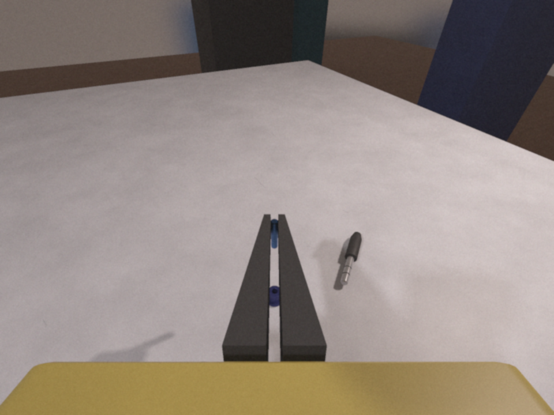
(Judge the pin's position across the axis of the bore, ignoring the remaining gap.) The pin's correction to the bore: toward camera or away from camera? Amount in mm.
Away from camera, 1.8 mm.
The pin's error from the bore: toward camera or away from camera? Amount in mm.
Toward camera, 1.8 mm.
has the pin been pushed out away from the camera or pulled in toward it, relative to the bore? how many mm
pulled in toward the camera, 1.8 mm
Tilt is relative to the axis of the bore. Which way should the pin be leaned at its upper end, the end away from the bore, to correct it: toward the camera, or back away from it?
Back away from it
